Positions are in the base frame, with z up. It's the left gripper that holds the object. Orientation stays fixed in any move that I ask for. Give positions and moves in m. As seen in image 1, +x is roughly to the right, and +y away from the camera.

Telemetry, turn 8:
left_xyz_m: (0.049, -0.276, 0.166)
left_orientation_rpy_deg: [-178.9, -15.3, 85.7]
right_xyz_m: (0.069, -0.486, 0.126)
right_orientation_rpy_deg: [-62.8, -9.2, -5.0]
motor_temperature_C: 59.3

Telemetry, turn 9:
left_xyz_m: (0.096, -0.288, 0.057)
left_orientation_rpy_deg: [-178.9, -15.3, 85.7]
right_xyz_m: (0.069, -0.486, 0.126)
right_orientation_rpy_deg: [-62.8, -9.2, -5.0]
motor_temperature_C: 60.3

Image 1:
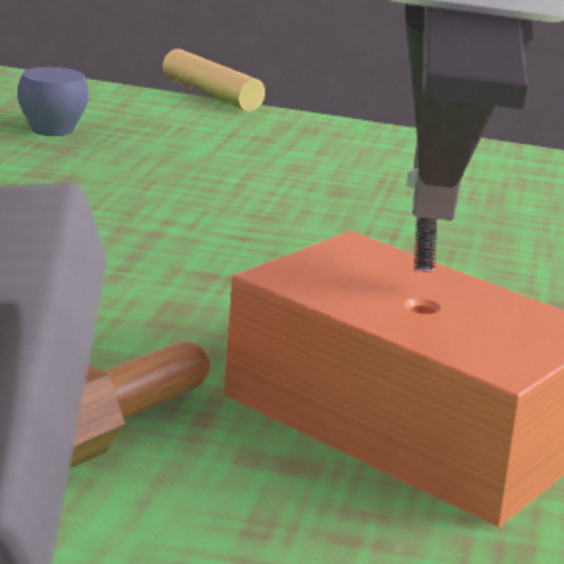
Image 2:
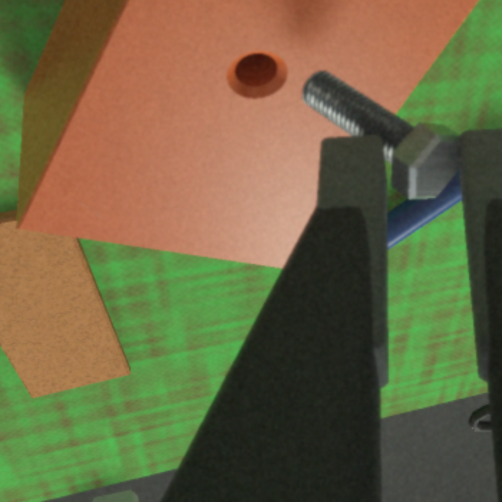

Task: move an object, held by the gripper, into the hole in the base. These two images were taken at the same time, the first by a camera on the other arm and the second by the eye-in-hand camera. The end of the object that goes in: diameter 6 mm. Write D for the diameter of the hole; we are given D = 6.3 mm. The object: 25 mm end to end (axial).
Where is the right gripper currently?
(0.069, -0.486, 0.126)

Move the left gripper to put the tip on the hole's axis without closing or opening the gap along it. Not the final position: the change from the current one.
(0.000, -0.008, 0.000)

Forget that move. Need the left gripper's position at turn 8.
(0.049, -0.276, 0.166)

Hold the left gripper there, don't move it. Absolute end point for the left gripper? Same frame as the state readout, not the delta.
(0.096, -0.288, 0.057)
